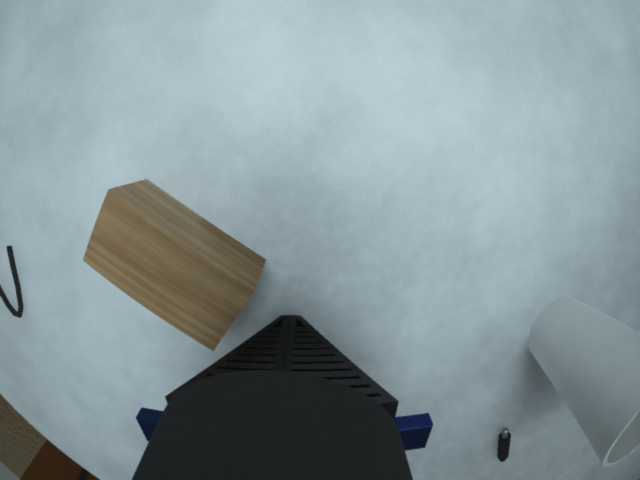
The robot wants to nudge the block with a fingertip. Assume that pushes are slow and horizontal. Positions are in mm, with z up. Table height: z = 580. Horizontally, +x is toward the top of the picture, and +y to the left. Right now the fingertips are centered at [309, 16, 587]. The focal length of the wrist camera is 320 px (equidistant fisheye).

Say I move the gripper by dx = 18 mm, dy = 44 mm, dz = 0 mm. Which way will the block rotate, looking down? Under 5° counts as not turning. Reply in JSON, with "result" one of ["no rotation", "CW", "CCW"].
{"result": "CW"}
